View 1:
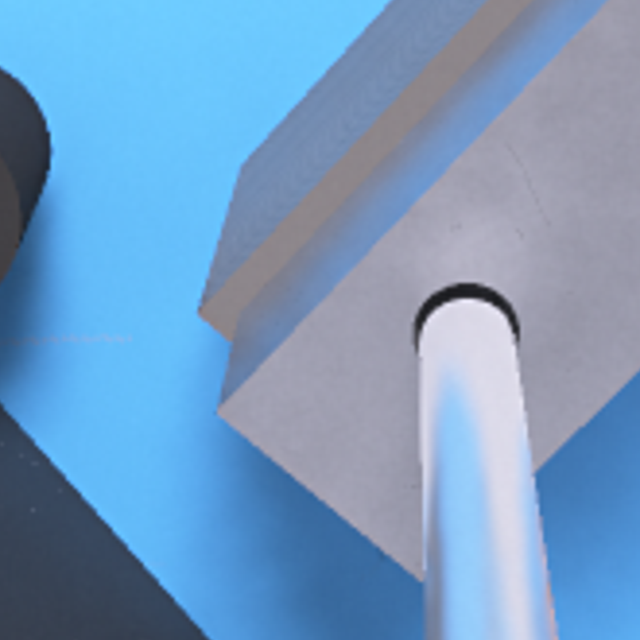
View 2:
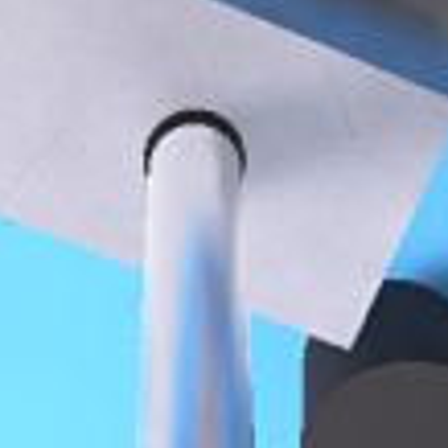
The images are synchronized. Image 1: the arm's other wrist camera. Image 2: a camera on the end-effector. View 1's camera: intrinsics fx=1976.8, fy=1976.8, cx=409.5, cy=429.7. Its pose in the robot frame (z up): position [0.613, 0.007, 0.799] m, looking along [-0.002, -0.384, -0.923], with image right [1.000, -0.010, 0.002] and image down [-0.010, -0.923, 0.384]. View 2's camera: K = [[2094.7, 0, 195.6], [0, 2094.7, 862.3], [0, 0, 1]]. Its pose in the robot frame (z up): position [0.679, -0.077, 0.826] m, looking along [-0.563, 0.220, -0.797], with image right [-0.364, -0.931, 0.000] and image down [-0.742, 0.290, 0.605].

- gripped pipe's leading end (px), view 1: (466, 343)
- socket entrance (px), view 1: (466, 333)
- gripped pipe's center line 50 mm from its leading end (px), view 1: (488, 607)
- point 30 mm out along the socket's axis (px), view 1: (477, 467)
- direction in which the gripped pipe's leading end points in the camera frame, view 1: [0.00, -0.38, 0.92]
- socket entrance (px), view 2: (194, 161)
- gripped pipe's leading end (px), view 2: (194, 170)
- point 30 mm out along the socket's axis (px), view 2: (194, 285)
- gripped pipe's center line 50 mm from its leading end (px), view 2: (195, 404)
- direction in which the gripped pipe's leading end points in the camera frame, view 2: [0.00, -0.60, 0.80]
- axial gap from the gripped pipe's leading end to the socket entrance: 2.6 mm
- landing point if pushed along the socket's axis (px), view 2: (194, 161)
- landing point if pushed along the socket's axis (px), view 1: (466, 333)
